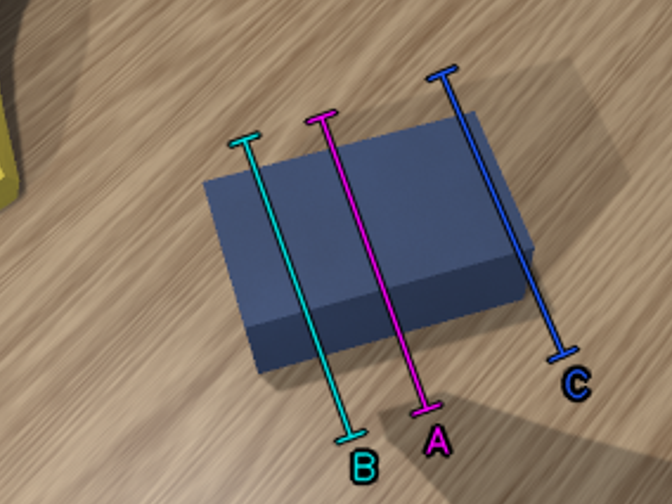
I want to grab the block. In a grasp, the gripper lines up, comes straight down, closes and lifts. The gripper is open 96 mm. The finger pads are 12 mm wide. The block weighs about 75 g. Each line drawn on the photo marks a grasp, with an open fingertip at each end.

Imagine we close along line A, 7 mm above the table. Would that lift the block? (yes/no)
yes
